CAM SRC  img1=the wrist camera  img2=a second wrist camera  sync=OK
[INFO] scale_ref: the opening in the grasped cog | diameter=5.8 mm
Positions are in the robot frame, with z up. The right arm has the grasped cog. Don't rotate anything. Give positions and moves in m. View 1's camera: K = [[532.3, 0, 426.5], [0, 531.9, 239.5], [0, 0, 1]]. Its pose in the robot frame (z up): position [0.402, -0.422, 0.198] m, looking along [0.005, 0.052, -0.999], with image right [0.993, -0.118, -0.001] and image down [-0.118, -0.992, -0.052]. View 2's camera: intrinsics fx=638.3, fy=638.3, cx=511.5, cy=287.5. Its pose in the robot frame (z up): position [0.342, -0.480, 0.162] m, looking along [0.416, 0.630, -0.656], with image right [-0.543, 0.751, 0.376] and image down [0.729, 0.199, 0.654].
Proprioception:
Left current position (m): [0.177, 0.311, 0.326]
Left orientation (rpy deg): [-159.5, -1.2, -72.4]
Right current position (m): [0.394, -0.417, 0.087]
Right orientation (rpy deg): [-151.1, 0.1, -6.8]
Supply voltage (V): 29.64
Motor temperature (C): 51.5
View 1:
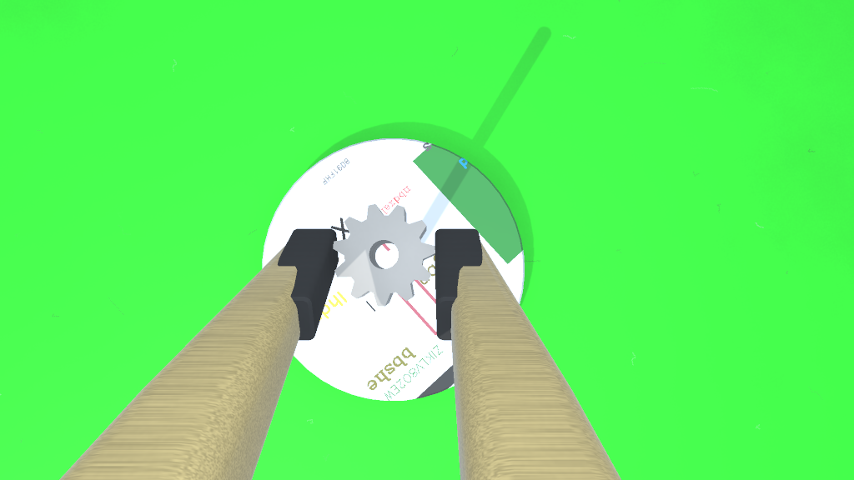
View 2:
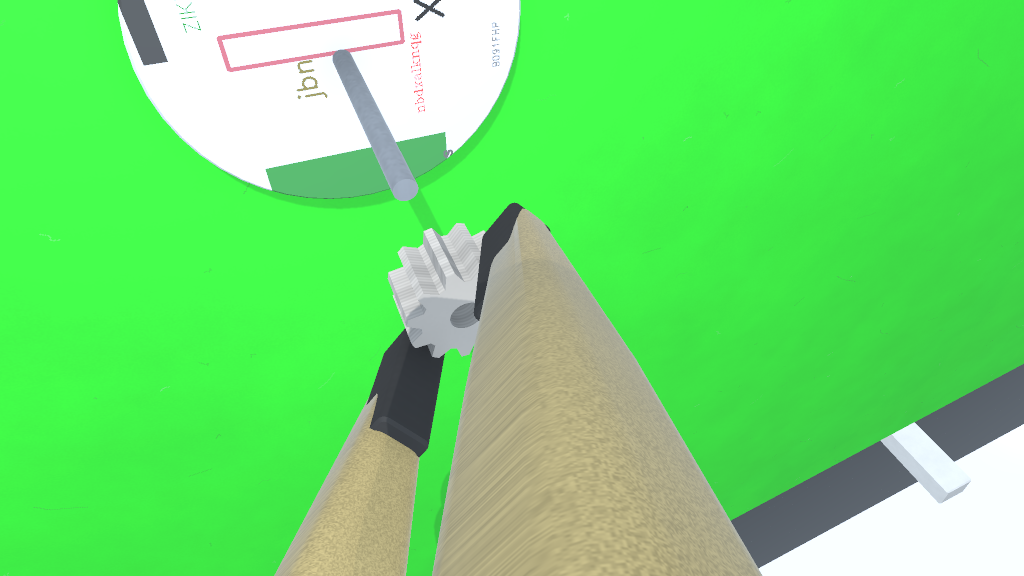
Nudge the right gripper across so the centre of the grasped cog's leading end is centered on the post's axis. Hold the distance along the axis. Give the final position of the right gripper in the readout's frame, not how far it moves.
[0.394, -0.417, 0.087]
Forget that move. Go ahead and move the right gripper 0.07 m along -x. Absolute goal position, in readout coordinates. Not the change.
[0.324, -0.417, 0.087]
